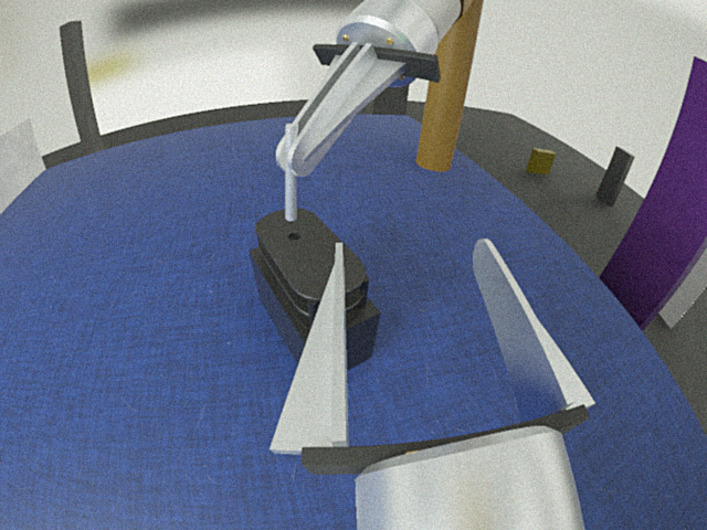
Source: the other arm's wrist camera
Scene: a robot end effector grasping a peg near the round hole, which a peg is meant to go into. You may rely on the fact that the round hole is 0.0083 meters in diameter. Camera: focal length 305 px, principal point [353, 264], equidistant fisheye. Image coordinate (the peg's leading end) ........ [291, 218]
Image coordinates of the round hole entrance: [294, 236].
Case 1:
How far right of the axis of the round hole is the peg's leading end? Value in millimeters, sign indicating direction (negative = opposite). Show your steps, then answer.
Lower end at [291, 218], round hole at [294, 236]
Gap along the axis ≈ 15.2 mm
Pushed straight in, it lands at [292, 237]
Its miss has a component of 1.7 px left
Scale that way ≈ 1.53 px/mm
Offset = 1.7 / 1.53 = 1.1 mm
Answer: -1.1

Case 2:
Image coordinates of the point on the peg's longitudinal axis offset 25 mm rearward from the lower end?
[291, 181]

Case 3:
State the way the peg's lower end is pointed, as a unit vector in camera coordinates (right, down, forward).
[-0.10, 0.78, 0.62]

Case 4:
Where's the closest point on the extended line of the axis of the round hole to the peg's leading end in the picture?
[292, 217]
